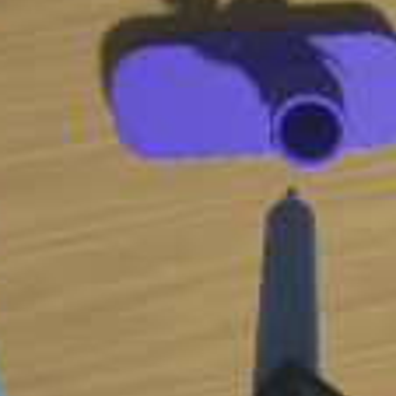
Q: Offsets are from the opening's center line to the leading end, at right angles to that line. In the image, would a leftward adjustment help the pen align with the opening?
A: No
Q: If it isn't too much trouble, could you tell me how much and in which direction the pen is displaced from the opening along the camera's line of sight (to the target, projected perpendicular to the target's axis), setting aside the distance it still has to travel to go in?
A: 7.4 mm away from the camera
